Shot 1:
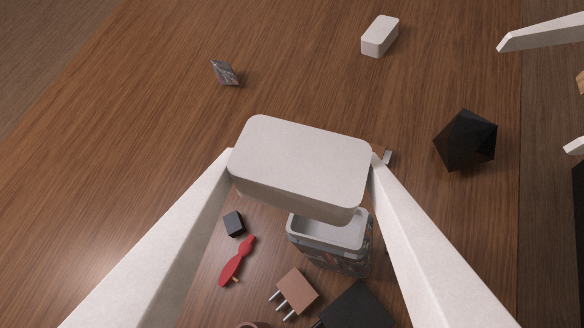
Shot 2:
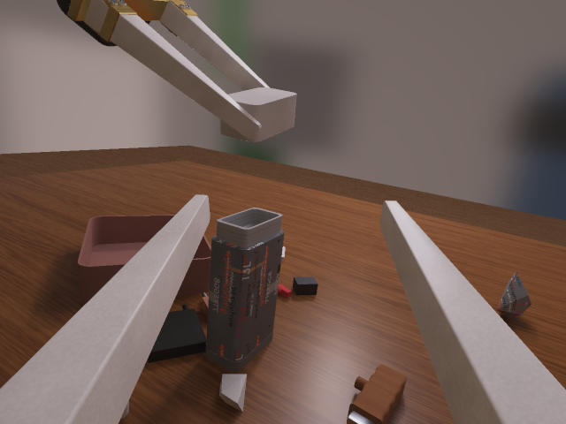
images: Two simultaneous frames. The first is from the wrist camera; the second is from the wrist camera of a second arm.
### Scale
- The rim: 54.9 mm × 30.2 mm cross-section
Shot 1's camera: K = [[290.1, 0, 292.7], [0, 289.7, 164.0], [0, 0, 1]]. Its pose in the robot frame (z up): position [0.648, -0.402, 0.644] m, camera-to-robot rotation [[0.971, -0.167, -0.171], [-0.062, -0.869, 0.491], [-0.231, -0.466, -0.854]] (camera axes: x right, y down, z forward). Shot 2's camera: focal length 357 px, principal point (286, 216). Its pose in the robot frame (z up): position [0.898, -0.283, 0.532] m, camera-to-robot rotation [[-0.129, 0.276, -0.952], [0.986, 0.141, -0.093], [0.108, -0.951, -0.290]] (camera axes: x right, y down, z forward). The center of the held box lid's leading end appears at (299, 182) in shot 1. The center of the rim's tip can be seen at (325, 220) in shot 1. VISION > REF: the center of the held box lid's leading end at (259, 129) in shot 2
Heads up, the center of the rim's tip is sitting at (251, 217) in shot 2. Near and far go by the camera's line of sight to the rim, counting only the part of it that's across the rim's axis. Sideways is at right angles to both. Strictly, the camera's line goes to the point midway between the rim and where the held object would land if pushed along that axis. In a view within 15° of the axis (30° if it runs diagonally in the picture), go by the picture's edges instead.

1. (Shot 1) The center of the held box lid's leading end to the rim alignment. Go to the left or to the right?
Right
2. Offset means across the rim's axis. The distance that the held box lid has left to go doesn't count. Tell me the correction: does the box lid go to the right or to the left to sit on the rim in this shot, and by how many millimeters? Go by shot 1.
To the right, 4.3 millimeters
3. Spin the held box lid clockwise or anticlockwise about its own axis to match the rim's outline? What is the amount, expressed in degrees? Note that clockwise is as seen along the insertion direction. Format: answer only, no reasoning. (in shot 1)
0°
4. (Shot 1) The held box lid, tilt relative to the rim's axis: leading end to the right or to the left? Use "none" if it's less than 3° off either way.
Left
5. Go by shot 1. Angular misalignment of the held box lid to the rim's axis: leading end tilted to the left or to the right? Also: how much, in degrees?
Left, 12°
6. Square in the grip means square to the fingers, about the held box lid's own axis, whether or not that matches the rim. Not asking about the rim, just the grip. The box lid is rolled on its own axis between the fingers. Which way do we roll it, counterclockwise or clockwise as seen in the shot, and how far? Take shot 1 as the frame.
Counterclockwise, 15°
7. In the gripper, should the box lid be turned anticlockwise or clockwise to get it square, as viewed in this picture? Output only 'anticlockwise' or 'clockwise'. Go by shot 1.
anticlockwise
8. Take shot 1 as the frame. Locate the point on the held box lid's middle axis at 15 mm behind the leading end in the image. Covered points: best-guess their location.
(299, 168)
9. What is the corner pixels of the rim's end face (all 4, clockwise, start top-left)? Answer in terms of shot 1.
(296, 193), (369, 209), (360, 251), (283, 231)
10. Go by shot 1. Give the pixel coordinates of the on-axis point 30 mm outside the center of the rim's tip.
(319, 205)
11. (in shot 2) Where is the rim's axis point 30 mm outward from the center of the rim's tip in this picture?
(254, 180)
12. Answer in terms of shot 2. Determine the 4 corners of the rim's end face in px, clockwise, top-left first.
(214, 220), (254, 207), (284, 214), (247, 230)
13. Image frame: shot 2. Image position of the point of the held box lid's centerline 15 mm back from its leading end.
(259, 109)
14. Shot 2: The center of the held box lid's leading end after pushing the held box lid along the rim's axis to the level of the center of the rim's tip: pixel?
(251, 215)
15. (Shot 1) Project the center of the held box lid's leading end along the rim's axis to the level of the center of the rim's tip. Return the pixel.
(320, 222)
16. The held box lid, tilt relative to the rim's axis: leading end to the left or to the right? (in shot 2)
Right
